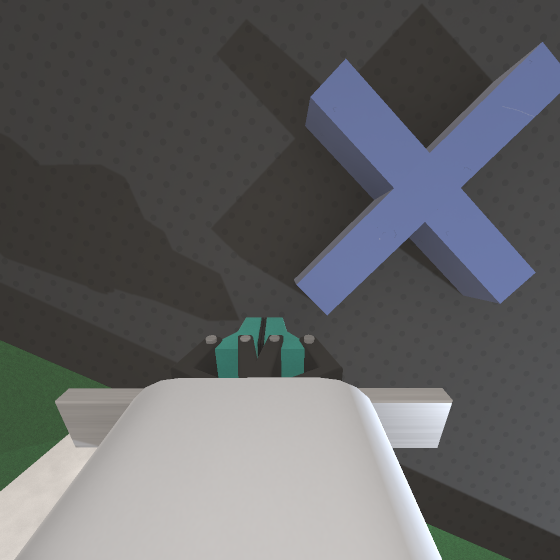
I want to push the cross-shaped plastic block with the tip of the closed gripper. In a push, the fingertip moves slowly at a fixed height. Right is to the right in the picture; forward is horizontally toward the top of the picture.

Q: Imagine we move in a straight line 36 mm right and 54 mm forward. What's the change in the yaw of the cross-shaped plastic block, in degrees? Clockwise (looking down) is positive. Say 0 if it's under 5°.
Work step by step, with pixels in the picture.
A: The push goes from (264, 335) to (331, 238).
In the picture, it goes mostly up.
The center of mass is at (413, 194). Projected to the push's height, it's at (417, 192).
The push's line passes left of the center of mass.
Pushing up, left of the center of mass, turns it clockwise.
Answer: 9

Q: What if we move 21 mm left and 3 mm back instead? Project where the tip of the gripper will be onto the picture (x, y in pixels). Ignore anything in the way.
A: (227, 340)

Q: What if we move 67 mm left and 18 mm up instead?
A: (122, 348)

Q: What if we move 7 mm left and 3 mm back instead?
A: (253, 341)

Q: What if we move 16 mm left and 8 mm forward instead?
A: (236, 320)

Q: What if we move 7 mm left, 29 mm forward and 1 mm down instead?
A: (252, 284)

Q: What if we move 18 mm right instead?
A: (297, 335)
